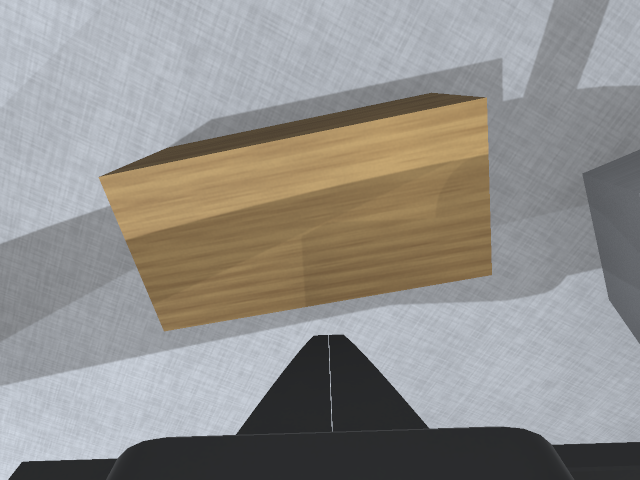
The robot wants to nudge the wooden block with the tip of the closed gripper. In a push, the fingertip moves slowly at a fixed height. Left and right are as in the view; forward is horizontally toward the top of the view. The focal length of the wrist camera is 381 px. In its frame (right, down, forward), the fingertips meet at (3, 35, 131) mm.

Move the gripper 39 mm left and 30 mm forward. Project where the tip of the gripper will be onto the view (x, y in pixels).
(205, 263)

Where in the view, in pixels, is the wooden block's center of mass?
(308, 202)

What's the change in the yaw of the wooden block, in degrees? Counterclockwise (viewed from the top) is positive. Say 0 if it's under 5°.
-22
